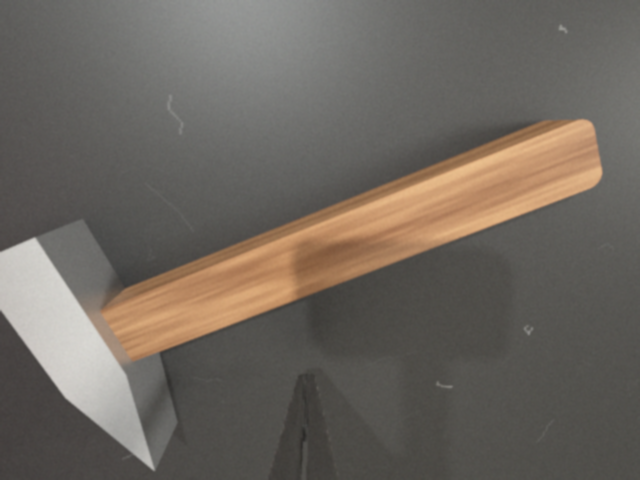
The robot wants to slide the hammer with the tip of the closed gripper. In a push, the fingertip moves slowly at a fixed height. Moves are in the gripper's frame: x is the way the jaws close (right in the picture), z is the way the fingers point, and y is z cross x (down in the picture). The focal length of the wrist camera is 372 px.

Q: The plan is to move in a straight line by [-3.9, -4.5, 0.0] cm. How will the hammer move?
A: It slides, and turns counterclockwise by about 35° (seen from above).
